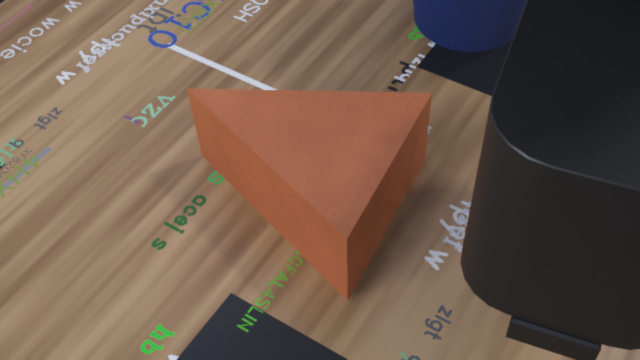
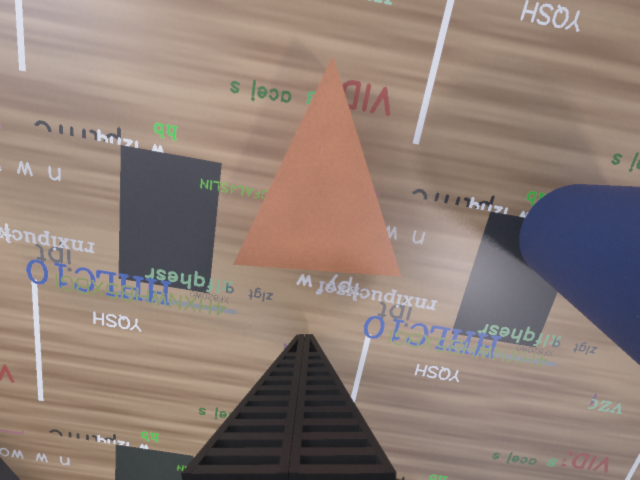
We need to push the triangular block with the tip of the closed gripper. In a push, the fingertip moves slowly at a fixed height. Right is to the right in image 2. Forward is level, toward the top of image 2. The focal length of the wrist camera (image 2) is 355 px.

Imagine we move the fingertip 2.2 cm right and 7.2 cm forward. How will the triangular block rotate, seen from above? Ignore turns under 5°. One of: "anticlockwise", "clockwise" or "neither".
anticlockwise
